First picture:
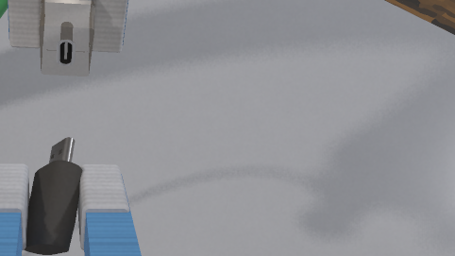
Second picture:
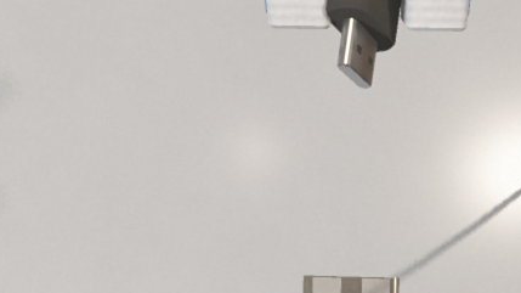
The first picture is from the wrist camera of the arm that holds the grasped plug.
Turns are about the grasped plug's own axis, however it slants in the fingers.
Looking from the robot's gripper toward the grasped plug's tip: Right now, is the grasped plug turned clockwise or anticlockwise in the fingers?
Clockwise
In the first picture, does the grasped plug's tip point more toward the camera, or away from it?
Away
